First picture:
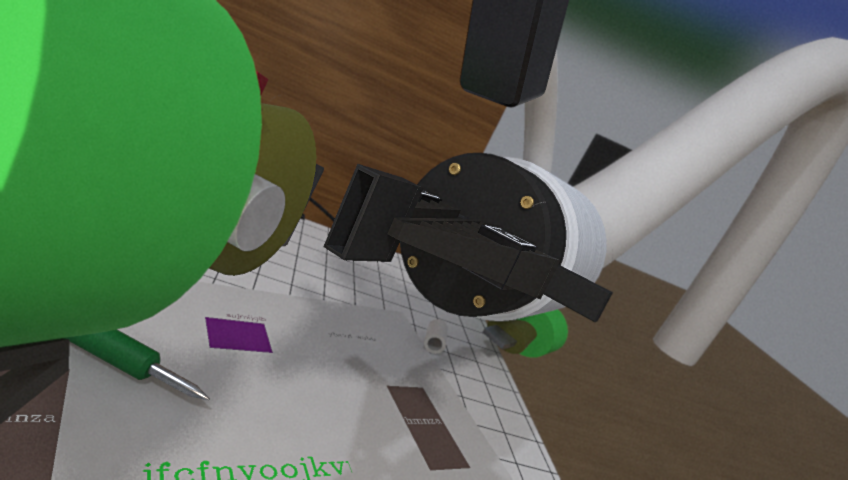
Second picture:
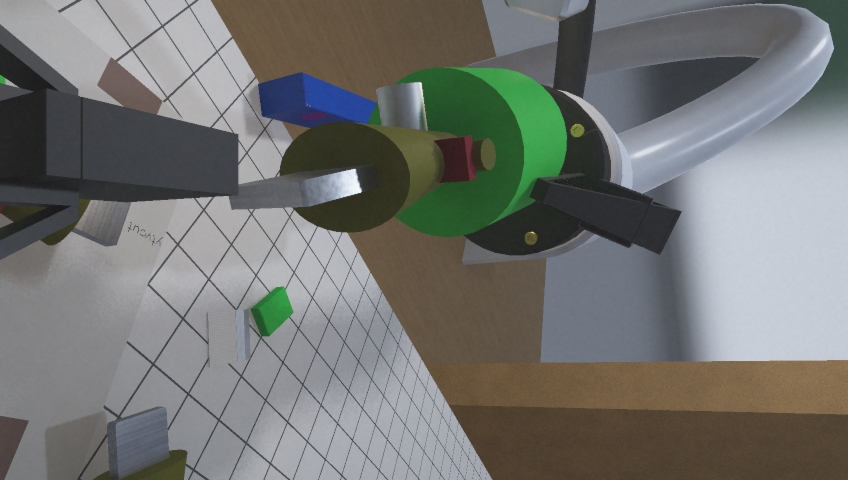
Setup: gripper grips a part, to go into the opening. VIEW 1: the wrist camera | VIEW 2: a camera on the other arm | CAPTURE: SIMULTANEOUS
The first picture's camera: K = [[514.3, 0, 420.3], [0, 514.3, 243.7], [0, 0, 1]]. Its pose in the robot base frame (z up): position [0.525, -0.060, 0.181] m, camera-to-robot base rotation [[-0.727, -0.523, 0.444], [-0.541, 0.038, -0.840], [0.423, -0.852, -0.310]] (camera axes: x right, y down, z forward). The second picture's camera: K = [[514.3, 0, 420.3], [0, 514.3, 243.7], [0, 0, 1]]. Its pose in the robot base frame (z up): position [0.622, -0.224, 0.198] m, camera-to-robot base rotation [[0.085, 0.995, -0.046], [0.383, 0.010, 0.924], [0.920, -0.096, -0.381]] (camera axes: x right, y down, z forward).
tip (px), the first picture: (298, 203)
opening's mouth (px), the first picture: (349, 211)
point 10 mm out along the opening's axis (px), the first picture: (325, 207)
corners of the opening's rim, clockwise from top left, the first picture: (358, 169), (374, 177), (341, 254), (326, 244)
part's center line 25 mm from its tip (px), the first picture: (240, 187)
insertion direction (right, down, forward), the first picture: [0.49, 0.05, 0.87]
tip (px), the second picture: (262, 196)
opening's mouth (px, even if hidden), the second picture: (180, 171)
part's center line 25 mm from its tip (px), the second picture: (355, 174)
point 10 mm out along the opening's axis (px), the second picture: (233, 178)
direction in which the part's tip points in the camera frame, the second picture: [-0.57, 0.26, -0.78]
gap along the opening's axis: 17.2 mm
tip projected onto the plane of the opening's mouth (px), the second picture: (176, 187)
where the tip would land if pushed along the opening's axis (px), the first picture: (342, 211)
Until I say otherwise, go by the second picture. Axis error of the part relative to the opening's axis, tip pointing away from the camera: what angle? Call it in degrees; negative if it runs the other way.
5.4
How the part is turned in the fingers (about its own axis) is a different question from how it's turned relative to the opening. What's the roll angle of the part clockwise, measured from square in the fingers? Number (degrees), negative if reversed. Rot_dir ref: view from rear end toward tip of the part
25.6
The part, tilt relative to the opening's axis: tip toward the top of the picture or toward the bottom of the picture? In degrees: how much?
16.0° down
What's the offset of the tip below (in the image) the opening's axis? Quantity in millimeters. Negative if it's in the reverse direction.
2.4
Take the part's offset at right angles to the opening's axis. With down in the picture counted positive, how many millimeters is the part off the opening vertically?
2.4 mm
